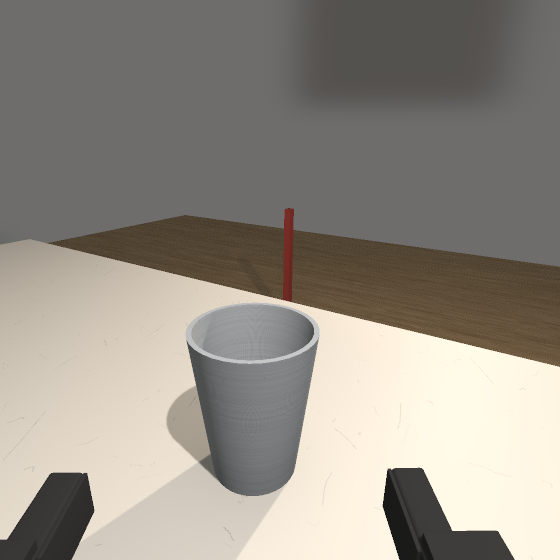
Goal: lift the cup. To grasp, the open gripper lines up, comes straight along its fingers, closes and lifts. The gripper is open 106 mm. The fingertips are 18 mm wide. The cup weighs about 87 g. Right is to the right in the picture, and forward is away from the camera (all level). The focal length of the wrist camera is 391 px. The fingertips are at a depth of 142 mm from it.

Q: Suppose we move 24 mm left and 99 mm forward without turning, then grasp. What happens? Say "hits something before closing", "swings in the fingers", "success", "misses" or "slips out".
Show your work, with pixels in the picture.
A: Open fingertips: [125, 350] and [303, 350]
Their height above the table: 107 mm
Way in: a finger hits the cup at [305, 350].
Answer: hits something before closing

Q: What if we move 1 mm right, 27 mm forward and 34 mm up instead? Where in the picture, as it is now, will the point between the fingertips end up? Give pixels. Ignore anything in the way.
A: [247, 367]

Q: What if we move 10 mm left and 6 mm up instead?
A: [212, 476]
